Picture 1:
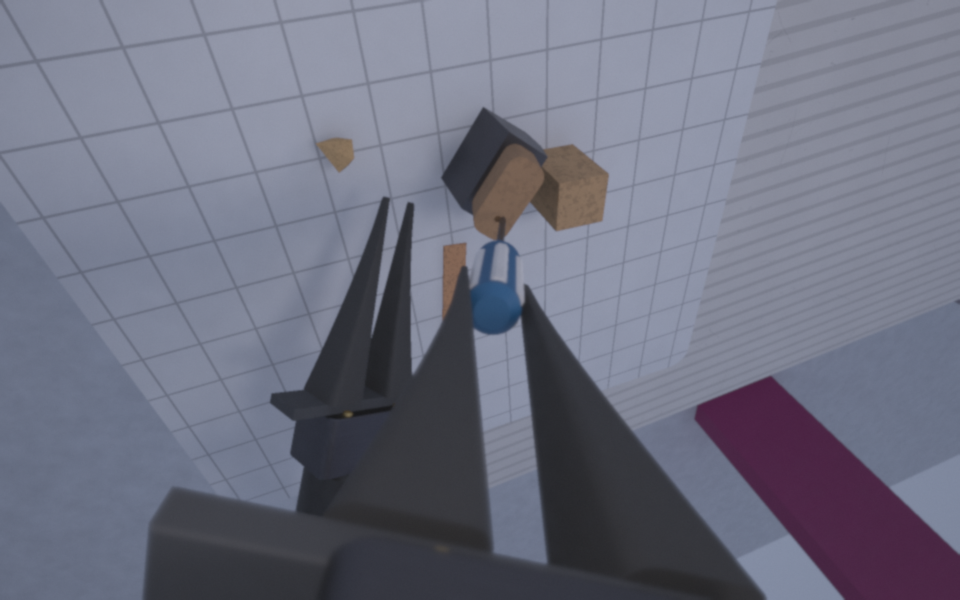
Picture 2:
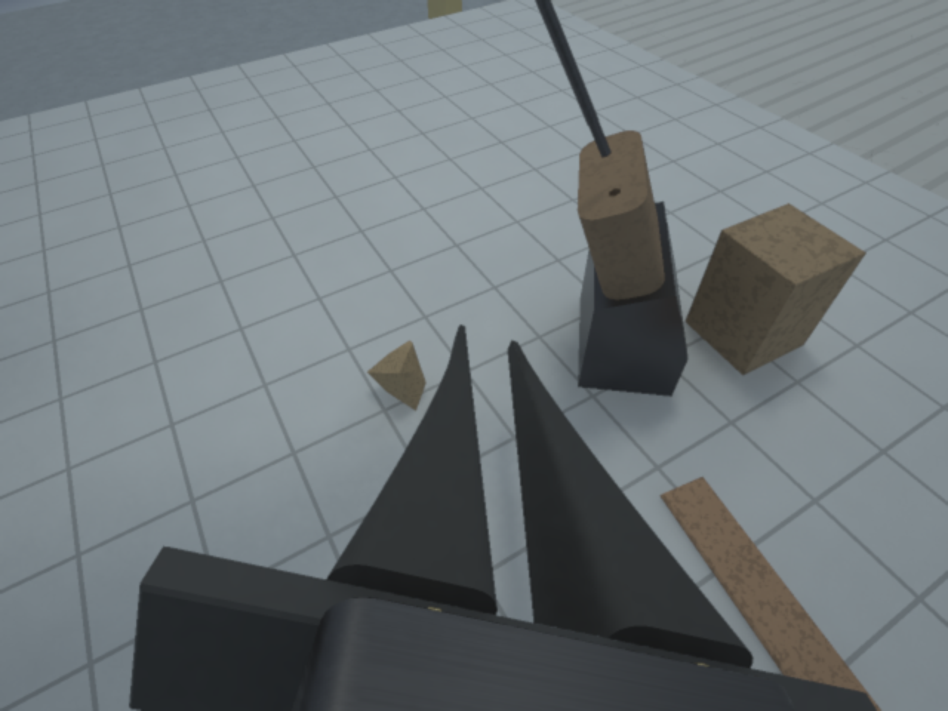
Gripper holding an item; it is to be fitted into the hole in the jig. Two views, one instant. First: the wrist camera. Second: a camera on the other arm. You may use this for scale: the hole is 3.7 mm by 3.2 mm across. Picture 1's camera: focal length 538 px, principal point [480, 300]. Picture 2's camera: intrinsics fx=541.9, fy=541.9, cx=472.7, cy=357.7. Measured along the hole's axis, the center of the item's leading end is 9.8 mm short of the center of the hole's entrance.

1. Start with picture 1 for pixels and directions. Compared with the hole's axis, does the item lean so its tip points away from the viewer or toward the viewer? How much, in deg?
7° away

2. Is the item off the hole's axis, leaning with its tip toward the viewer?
No

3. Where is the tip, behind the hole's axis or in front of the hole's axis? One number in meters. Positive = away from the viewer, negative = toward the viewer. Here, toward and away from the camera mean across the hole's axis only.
-0.0027

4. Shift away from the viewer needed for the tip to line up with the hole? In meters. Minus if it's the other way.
0.0027

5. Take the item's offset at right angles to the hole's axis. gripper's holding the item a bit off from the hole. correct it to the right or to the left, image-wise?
to the left

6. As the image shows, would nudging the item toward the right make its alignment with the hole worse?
Yes

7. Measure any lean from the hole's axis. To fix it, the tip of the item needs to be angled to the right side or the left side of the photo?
It needs to be angled to the left side.

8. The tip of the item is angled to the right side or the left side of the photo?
It is angled to the right side.

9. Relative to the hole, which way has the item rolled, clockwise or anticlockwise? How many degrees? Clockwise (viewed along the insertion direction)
Can't tell exactly from this view: probably between 7° clockwise and 31° anticlockwise. A closer look or another angle would help.
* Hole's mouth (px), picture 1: [497, 219]
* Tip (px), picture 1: [502, 219]
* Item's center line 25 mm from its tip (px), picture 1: [501, 232]
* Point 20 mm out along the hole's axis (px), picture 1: [500, 233]
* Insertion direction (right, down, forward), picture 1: [-0.03, -0.45, 0.89]
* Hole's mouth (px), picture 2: [614, 192]
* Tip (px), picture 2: [606, 154]
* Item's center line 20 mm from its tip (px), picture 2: [578, 86]
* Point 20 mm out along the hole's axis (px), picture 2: [598, 126]
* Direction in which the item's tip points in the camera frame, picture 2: [0.50, 0.63, 0.59]
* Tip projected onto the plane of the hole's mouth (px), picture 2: [614, 185]
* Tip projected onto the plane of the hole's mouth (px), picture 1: [501, 213]
